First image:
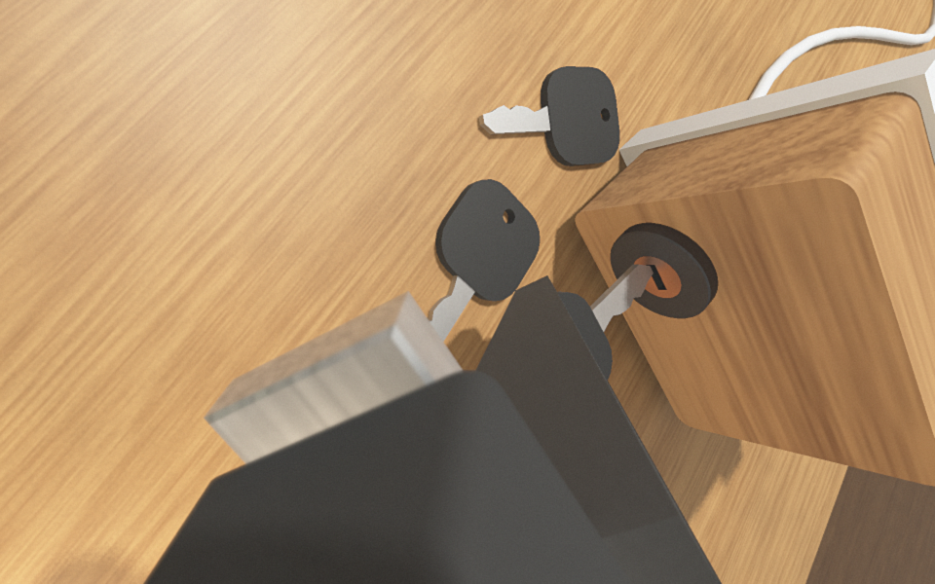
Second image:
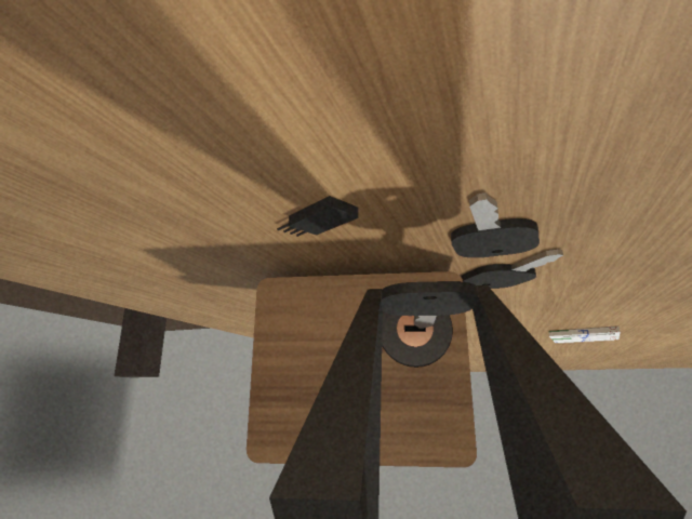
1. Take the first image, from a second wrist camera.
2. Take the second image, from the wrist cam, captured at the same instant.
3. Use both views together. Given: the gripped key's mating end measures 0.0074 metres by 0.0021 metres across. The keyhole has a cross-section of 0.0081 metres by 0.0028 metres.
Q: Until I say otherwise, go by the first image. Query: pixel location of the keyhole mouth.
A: (656, 277)
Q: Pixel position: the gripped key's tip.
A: (648, 269)
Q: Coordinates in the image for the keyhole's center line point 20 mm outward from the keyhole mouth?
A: (613, 326)
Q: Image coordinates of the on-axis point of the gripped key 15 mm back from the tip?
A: (613, 304)
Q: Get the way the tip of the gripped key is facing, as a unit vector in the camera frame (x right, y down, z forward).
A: [0.70, -0.59, 0.39]
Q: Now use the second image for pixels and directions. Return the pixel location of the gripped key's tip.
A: (421, 325)
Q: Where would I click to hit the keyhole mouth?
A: (414, 328)
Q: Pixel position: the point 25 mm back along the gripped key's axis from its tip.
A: (425, 309)
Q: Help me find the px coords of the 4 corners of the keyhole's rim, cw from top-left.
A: (403, 324), (425, 324), (426, 331), (404, 332)
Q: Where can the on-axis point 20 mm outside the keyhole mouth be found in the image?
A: (415, 319)
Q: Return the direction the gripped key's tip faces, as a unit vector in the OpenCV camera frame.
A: [0.11, 0.35, 0.93]
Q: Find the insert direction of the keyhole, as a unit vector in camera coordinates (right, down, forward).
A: [0.13, 0.30, 0.94]
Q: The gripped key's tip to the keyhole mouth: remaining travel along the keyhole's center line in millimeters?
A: 0.2 mm
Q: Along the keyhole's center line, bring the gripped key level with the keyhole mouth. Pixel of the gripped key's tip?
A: (421, 325)
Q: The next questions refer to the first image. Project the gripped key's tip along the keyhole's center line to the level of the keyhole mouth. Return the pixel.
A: (648, 269)
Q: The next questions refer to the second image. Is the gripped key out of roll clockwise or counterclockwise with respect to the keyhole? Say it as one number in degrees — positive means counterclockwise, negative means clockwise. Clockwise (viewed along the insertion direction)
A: 0
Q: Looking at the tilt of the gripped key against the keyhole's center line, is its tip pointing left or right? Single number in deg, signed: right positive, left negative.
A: -1
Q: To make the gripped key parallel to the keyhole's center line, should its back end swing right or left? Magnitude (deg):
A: 1° left
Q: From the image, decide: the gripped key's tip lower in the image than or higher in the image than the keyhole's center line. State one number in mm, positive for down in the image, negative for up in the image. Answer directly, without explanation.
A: -1.1
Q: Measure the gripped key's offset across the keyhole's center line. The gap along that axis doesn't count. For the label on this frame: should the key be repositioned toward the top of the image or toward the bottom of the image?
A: Bottom
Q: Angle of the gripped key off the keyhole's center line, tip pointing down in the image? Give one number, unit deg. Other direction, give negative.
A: 3
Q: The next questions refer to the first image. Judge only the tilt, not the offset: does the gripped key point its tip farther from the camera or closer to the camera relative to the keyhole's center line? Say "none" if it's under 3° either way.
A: none
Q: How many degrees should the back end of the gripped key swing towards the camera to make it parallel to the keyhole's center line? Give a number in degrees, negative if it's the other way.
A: 1
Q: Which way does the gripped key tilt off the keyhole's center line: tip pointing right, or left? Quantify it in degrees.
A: 3° right
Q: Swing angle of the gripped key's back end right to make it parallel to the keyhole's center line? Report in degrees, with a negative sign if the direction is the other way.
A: 3
